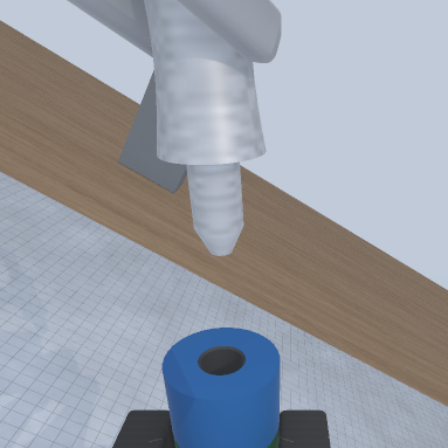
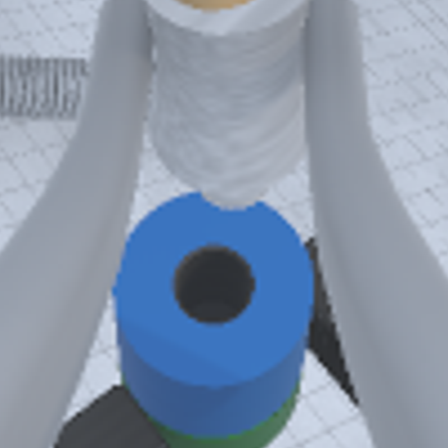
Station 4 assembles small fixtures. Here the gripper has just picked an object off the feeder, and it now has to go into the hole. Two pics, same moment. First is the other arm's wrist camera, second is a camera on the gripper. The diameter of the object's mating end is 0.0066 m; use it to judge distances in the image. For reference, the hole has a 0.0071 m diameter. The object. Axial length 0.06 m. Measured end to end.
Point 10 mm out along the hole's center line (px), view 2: (215,239)
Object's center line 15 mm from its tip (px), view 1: (210,135)
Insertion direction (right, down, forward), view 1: [-0.01, 0.83, 0.56]
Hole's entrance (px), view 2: (213,284)

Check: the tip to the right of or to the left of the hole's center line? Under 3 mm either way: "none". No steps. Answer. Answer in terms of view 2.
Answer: none

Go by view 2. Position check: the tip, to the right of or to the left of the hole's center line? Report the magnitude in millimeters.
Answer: 2 mm right

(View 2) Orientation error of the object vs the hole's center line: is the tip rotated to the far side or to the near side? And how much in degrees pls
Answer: 0°
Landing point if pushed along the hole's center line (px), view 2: (229,284)
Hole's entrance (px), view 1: (221,360)
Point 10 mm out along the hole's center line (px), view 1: (217,307)
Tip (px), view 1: (221,251)
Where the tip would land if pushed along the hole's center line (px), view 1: (228,363)
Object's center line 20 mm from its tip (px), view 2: (230,74)
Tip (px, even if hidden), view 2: (234,191)
